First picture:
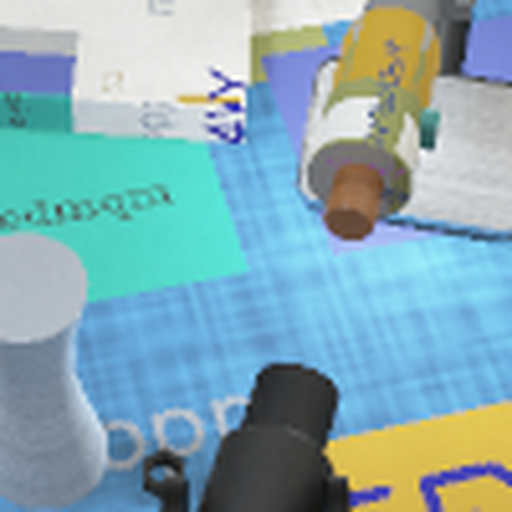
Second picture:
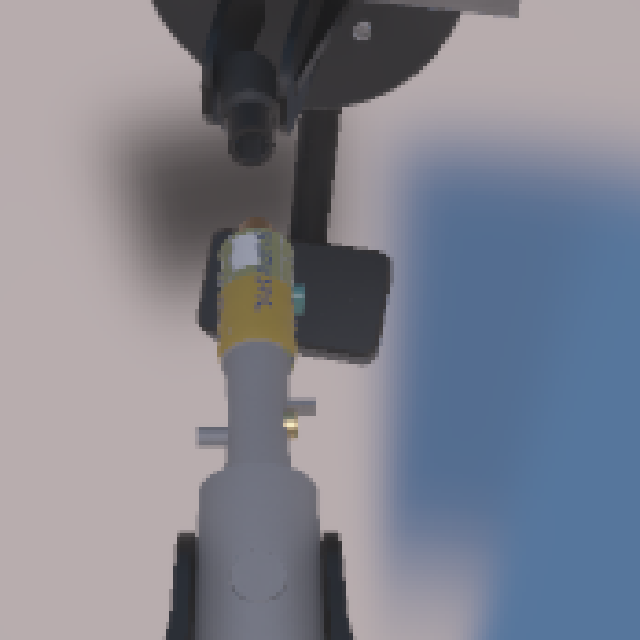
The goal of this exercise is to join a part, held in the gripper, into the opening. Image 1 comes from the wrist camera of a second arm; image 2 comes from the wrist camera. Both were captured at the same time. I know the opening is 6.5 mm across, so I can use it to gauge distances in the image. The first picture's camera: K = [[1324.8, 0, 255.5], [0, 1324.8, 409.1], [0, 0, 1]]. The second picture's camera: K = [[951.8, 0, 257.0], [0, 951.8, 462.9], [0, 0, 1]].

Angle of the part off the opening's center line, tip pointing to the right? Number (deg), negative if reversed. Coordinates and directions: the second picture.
2
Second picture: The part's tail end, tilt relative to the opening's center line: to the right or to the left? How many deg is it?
left, 2°
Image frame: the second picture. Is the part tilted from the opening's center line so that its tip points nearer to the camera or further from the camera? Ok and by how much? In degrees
0°
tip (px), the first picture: x=348, y=224
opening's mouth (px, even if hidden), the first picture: x=298, y=388
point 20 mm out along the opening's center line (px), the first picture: x=340, y=249
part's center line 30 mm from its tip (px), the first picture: x=391, y=52
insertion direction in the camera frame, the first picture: [-0.26, 0.81, -0.52]
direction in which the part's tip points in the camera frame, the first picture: [-0.22, 0.82, -0.53]
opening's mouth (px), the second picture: x=251, y=147
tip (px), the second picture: x=256, y=229
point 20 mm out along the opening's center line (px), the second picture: x=255, y=216
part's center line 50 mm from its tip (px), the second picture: x=257, y=458
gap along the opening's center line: 0.0251 m
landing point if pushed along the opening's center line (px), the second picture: x=250, y=140
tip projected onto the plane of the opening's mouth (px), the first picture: x=296, y=395
